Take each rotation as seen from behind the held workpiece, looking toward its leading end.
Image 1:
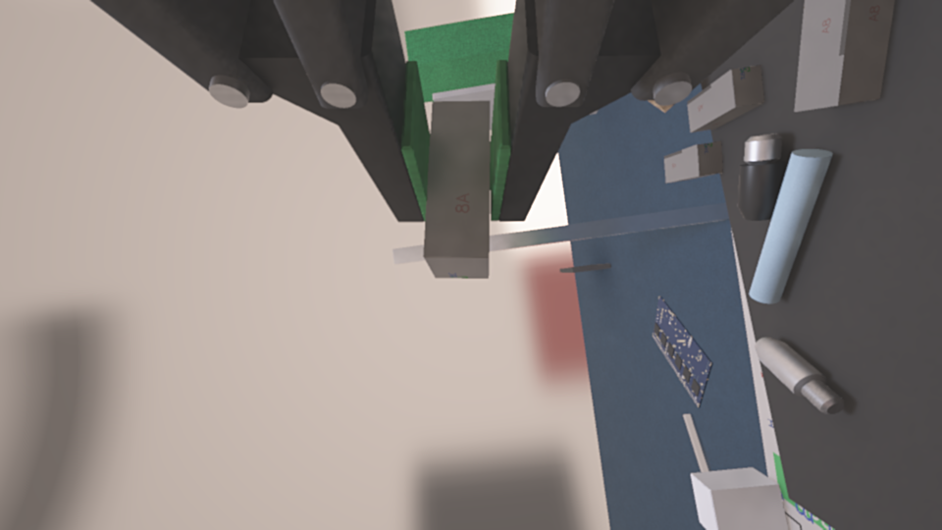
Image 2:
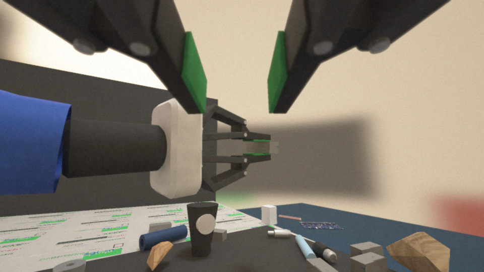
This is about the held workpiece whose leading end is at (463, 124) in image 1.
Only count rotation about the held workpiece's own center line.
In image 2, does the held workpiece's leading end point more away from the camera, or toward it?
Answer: toward

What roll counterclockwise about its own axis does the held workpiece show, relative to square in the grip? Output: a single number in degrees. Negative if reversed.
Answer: 2
